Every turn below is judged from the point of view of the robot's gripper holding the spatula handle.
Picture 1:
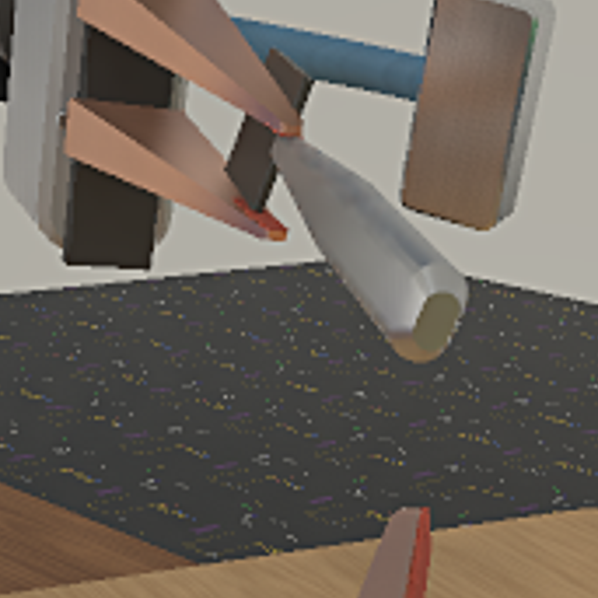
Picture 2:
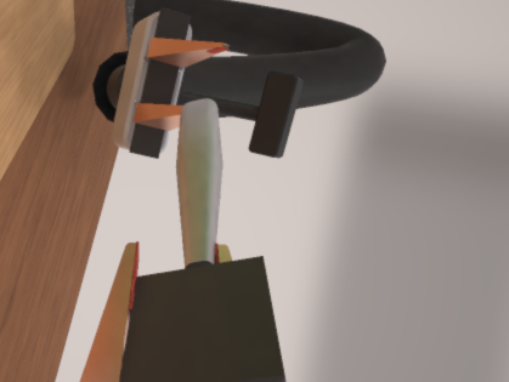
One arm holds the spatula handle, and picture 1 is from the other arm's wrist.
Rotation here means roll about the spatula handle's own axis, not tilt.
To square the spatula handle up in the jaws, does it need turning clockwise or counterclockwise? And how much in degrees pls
clockwise, 13°
